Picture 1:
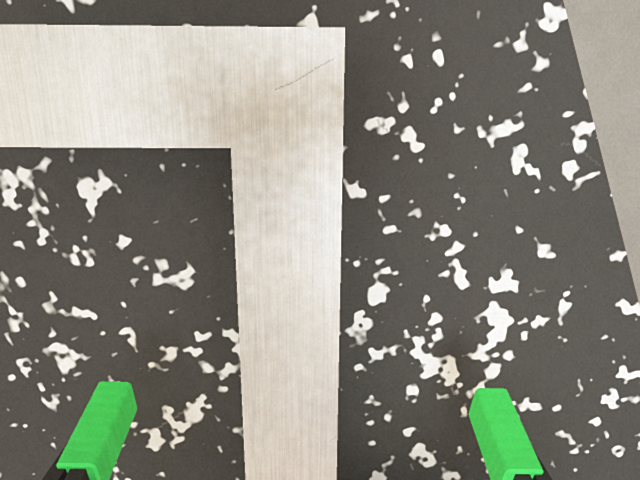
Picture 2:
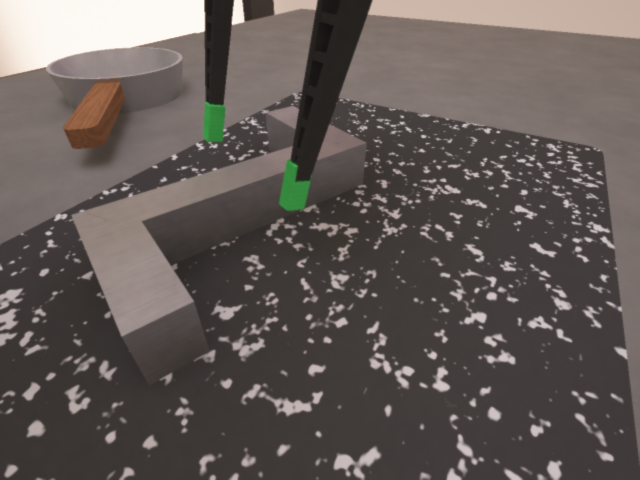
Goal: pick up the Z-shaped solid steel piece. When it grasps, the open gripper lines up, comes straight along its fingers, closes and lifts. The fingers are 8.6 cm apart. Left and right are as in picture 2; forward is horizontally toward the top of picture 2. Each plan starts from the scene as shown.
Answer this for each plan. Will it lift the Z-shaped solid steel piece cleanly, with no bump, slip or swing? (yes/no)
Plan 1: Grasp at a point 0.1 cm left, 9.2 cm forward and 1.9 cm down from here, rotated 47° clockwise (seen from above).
no
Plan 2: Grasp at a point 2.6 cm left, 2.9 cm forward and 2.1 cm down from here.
no
